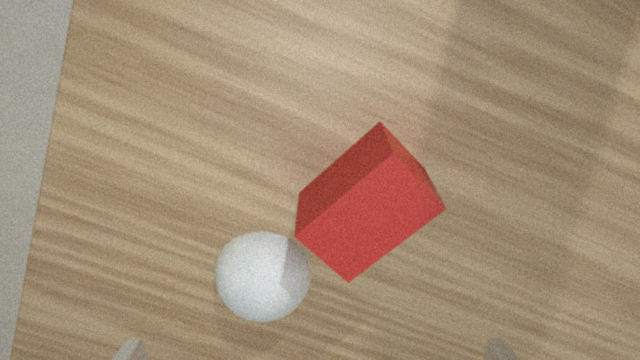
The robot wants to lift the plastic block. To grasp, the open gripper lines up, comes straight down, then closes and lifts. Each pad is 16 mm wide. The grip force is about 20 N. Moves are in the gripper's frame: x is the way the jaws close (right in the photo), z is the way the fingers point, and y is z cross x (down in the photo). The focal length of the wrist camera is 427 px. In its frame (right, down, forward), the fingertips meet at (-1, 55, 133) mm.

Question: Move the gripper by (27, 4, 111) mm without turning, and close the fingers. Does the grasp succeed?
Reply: Yes
